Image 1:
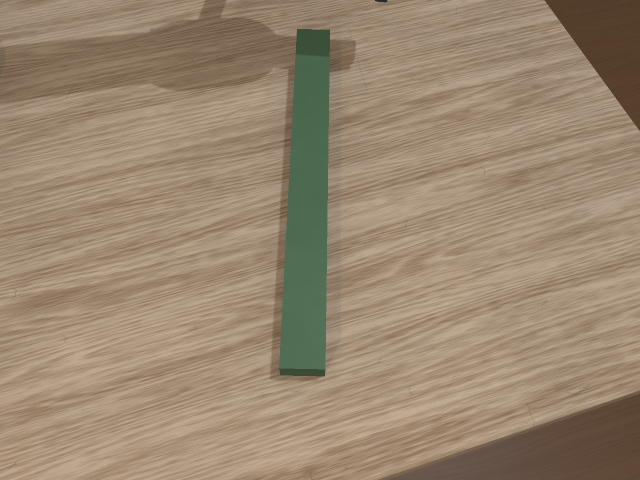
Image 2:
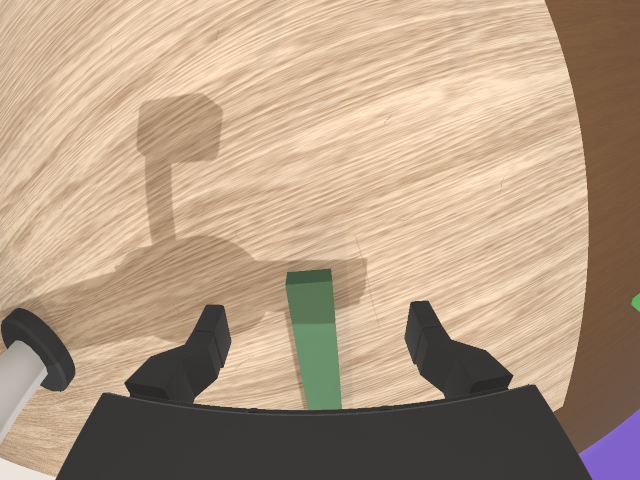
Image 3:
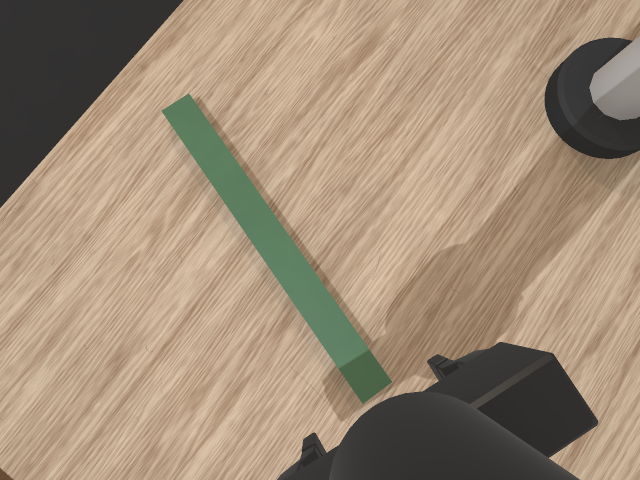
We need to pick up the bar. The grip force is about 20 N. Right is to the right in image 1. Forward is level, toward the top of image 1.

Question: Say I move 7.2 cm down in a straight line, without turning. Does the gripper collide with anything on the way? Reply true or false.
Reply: true
